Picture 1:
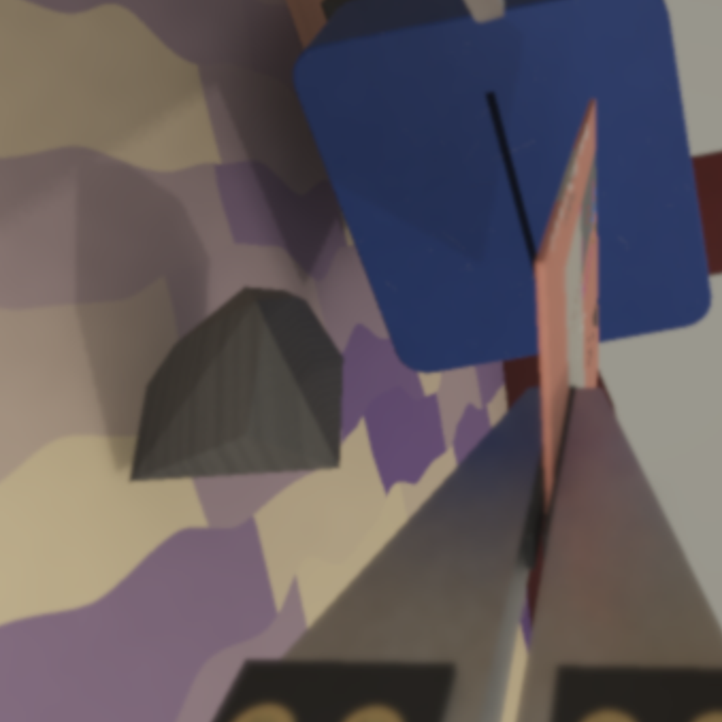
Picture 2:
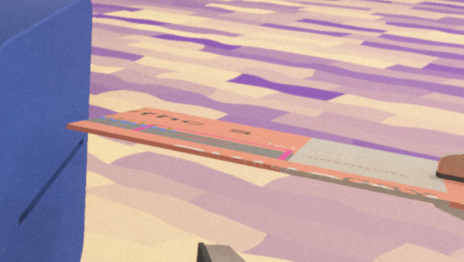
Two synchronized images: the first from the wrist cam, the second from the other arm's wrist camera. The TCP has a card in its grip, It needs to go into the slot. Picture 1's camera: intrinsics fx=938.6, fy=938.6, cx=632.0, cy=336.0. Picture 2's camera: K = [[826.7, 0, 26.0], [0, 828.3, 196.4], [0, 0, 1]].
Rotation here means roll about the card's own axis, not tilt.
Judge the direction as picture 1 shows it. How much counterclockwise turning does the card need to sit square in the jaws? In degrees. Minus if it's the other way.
0
